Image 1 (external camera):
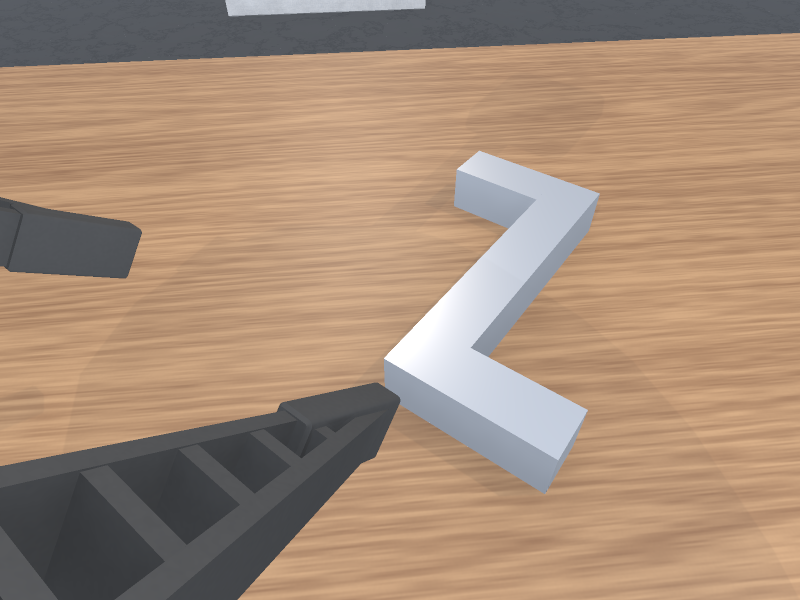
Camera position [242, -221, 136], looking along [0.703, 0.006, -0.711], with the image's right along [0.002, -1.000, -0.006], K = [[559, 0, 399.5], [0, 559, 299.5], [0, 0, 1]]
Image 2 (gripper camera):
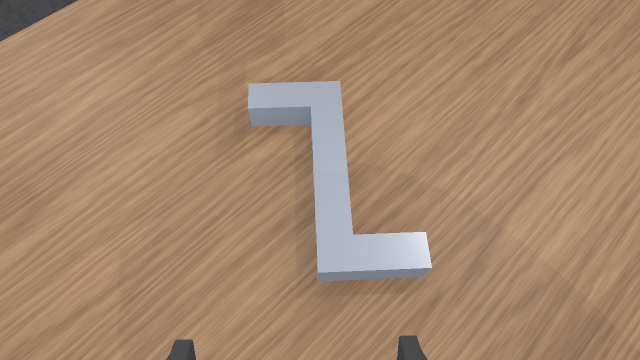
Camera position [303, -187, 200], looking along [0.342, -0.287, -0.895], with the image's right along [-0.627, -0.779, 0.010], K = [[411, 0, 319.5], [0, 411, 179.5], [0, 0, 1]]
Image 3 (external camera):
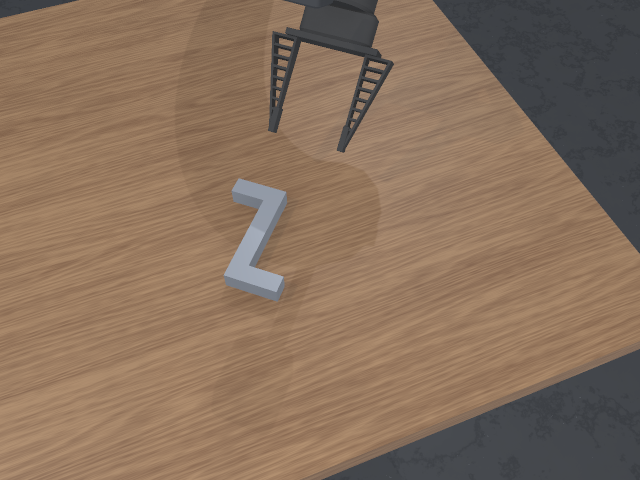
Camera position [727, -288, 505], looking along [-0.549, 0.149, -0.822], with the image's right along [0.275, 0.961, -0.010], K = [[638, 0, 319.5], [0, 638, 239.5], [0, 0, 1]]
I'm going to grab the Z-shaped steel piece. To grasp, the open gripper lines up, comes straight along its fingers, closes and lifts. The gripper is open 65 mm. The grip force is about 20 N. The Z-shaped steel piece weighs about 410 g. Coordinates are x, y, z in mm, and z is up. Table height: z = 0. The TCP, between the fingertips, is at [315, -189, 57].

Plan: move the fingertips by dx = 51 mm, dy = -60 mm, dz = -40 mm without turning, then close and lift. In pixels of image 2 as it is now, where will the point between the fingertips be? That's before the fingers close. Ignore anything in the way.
[334, 187]

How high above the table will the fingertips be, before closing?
17 mm

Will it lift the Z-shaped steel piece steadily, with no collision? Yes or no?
Yes

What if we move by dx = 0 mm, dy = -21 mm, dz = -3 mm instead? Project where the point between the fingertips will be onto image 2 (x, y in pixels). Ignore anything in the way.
[346, 309]

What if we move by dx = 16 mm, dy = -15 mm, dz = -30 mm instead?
[305, 299]

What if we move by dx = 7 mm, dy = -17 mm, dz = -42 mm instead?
[321, 317]

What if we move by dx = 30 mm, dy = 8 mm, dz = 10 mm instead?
[219, 287]
